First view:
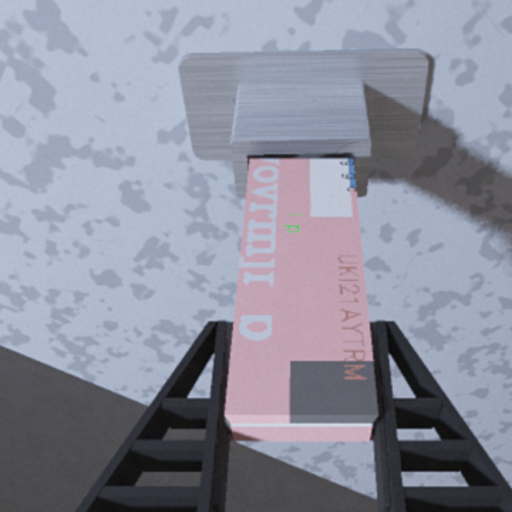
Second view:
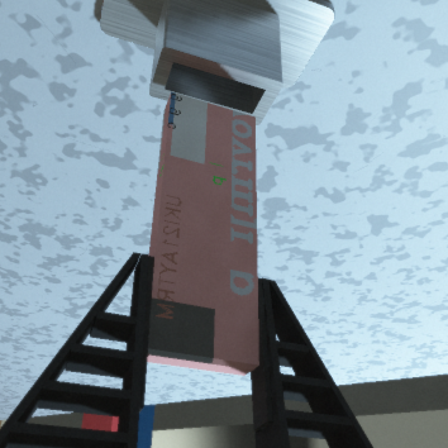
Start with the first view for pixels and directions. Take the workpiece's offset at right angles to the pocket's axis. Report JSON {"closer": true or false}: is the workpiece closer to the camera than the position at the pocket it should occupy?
{"closer": true}
